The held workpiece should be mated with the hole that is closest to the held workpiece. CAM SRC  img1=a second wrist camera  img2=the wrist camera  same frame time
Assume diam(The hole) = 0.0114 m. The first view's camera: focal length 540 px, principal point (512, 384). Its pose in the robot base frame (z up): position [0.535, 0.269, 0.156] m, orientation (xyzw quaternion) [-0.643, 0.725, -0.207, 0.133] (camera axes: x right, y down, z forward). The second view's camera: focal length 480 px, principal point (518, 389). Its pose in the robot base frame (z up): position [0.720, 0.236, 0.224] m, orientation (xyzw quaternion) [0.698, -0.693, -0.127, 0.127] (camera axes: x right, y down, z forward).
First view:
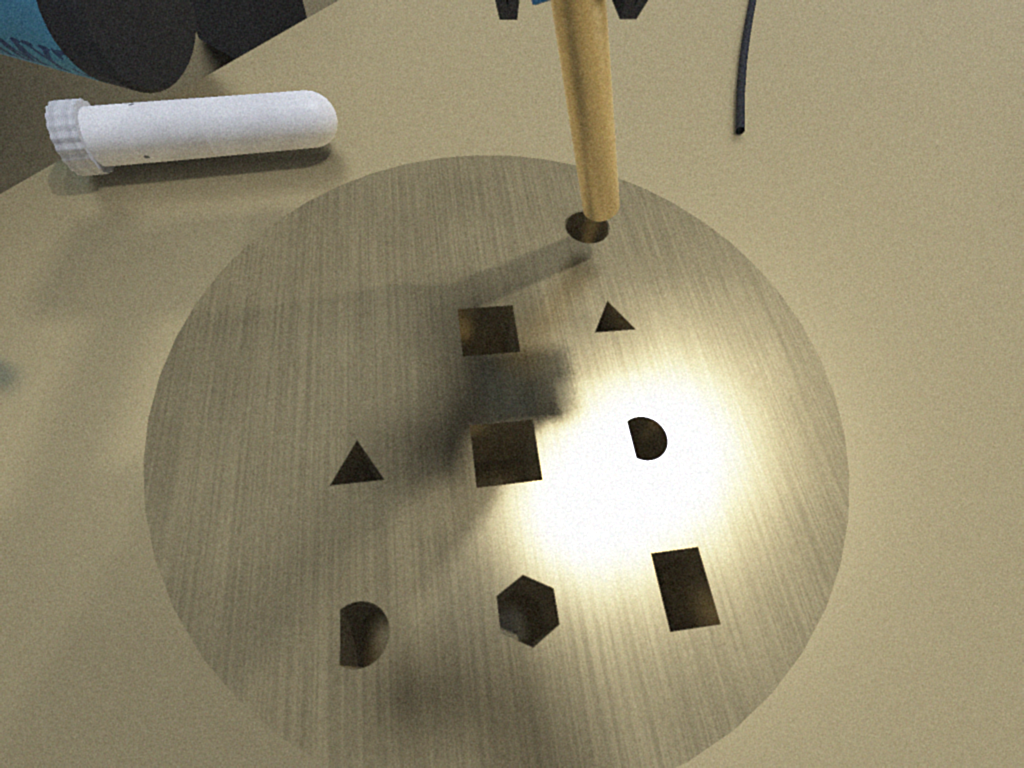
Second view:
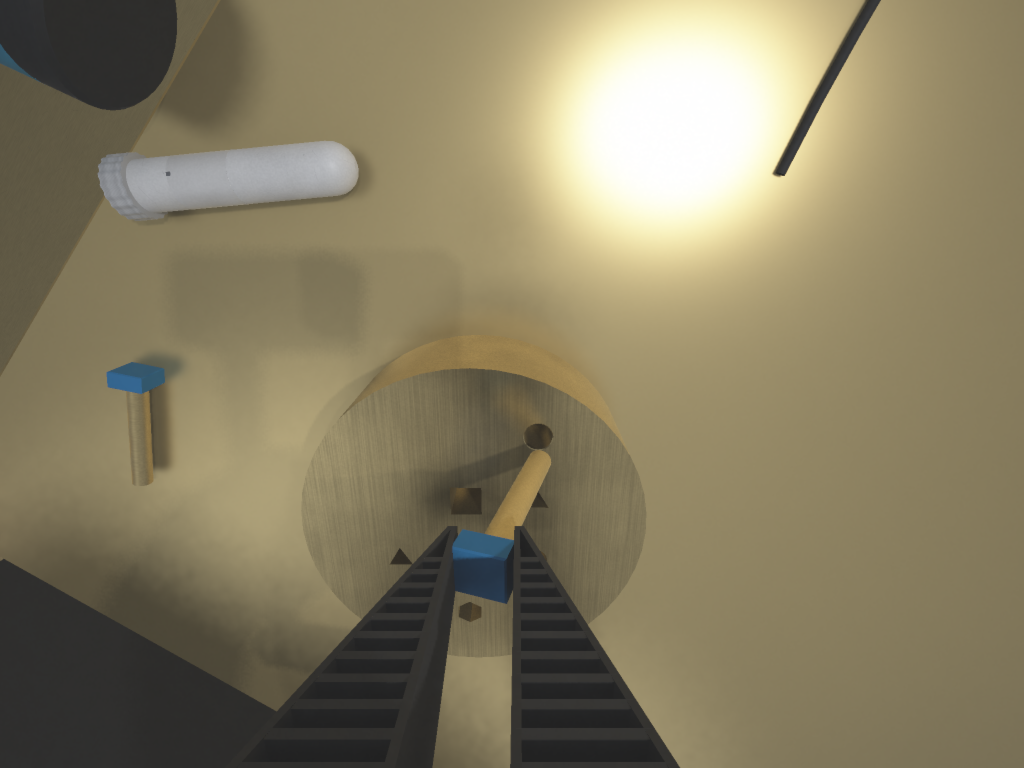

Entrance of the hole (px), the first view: (587, 226)
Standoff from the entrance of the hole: 11 mm
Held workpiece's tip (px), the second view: (539, 460)
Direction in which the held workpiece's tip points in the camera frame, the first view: [0.22, 0.40, 0.89]
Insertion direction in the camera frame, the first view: [-0.07, 0.47, 0.88]
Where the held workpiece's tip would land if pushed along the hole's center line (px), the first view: (591, 238)
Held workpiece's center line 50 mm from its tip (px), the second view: (495, 545)
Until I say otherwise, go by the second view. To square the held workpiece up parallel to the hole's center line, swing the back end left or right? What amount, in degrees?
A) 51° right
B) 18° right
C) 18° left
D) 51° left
B
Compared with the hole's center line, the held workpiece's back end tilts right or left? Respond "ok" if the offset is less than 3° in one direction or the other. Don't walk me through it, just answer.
Left
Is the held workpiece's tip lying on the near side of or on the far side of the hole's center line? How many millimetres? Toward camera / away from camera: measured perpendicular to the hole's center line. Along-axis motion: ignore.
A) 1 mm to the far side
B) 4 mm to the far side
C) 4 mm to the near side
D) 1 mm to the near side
B
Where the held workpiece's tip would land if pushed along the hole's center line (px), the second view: (538, 446)
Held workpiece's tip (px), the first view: (601, 206)
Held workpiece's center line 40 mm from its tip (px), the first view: (584, 51)
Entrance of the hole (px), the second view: (538, 437)
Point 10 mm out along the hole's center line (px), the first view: (595, 197)
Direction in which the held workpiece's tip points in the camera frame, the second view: [0.30, -0.36, 0.88]
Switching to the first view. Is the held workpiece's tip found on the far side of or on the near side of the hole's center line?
Near side
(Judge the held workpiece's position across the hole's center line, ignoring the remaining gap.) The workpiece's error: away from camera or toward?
Toward the camera.
